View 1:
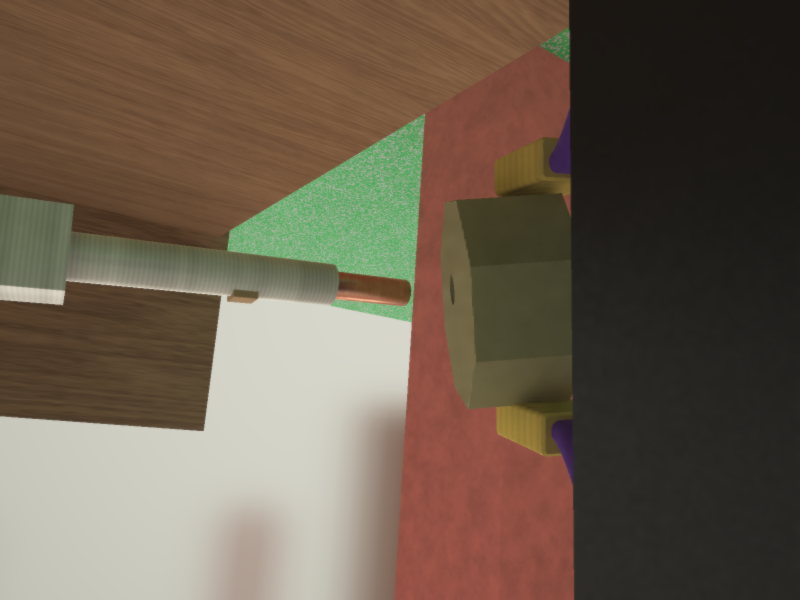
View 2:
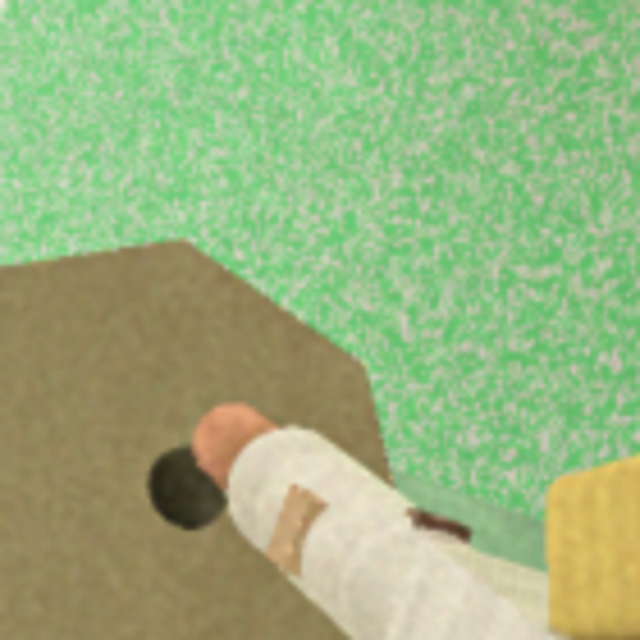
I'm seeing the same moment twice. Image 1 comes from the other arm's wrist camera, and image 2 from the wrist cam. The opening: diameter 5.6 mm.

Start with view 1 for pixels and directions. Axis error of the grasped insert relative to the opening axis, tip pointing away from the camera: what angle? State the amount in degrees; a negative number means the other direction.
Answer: 24.3

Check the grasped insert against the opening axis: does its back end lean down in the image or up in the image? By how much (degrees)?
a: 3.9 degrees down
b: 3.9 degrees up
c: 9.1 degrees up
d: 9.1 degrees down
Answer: c

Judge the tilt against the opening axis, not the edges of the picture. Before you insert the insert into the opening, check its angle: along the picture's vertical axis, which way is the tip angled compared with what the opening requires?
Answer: Down

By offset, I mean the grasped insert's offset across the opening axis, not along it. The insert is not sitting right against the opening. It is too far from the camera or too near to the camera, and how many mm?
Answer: Too far from the camera, by 1 mm.
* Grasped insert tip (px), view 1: [405, 293]
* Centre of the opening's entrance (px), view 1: [452, 289]
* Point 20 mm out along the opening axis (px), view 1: [343, 297]
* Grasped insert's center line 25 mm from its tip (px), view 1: [273, 278]
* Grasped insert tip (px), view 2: [231, 441]
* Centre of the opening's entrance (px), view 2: [188, 487]
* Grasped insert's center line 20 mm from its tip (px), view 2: [310, 509]
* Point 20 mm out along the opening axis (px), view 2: [279, 405]
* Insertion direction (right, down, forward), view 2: [-0.24, 0.14, 0.96]
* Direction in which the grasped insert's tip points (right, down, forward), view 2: [-0.19, -0.30, 0.93]
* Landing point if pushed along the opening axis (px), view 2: [194, 475]
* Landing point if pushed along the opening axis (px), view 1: [451, 289]
